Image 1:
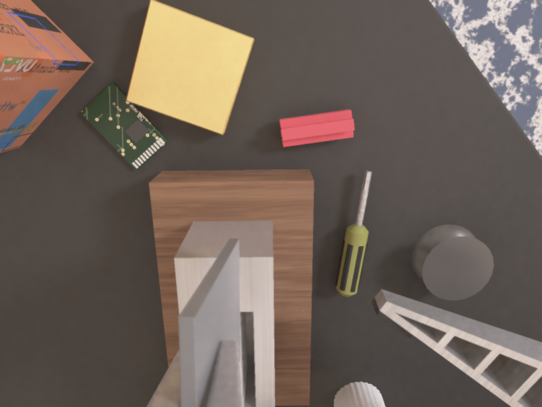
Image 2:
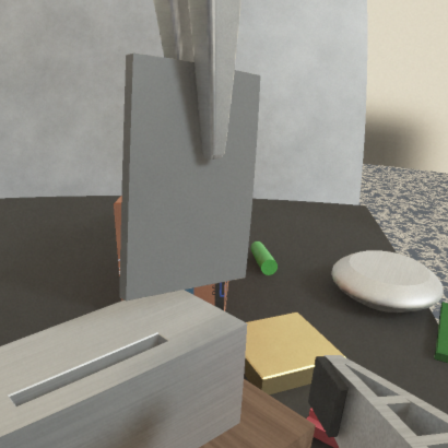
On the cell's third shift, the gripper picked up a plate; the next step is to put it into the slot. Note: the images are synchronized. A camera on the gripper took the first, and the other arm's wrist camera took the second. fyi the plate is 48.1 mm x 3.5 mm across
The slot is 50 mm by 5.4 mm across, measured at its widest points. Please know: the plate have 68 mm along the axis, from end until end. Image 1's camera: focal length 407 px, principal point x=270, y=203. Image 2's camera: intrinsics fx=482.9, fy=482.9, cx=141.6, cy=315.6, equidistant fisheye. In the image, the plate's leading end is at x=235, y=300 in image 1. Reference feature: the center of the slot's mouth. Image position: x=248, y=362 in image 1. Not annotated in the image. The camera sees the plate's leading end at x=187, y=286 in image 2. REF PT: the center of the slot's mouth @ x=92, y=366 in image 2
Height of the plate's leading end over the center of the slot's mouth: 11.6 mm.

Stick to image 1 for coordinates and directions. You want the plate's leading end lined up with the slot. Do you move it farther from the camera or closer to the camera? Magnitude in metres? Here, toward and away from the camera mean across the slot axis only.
Farther, 0.037 m
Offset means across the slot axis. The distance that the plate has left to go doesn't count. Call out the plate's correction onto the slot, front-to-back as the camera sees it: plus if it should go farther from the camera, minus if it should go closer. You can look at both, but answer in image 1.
+37 mm
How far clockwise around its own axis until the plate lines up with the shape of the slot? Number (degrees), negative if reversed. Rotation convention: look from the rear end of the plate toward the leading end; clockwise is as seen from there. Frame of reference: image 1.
-1
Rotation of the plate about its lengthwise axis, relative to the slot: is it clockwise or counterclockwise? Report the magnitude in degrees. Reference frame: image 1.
Clockwise, 1 degree
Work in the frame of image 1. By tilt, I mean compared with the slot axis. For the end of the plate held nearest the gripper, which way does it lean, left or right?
left
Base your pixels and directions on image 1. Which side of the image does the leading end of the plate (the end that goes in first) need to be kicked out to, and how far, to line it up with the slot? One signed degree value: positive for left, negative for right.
4°
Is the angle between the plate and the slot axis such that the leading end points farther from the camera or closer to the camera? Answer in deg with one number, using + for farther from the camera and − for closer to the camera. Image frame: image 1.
8
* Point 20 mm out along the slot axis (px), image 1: x=245, y=397
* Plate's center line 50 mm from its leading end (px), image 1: x=207, y=375
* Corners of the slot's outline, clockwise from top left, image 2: x=8, y=395, x=157, y=333, x=168, y=340, x=16, y=405
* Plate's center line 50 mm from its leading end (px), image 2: x=197, y=124
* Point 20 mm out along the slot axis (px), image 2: x=84, y=304
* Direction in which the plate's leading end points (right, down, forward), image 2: [-0.03, 0.93, 0.37]
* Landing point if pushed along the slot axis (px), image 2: x=188, y=318
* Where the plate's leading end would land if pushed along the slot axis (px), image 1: x=237, y=285
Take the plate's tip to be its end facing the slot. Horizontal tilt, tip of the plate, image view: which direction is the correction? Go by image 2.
Right
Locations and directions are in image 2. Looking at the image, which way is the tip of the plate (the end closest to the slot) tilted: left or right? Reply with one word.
left
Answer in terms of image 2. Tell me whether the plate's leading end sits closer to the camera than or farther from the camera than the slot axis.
Farther
